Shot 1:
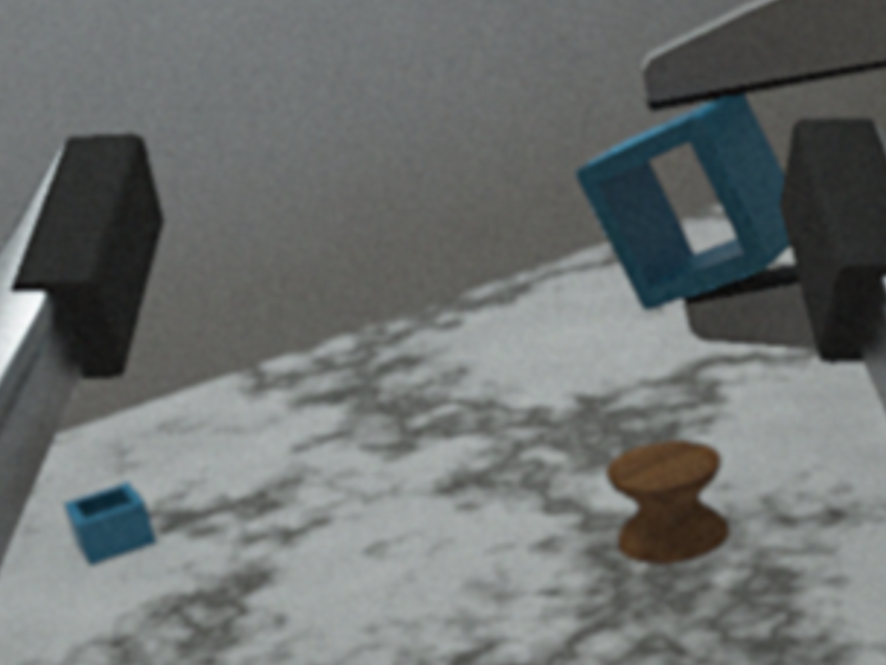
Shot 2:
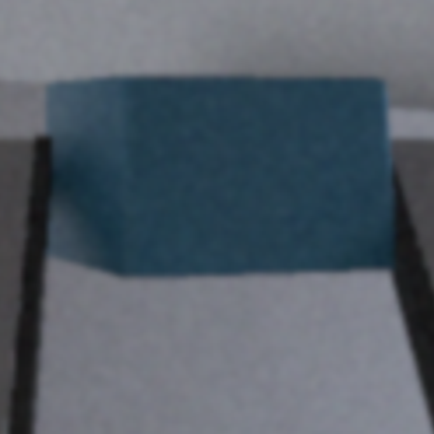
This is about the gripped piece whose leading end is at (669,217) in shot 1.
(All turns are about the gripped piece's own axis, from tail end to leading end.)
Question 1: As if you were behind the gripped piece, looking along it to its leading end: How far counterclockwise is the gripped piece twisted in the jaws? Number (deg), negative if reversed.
-19
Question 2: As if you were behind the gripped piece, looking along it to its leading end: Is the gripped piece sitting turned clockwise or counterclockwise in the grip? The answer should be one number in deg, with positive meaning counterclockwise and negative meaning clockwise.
-19
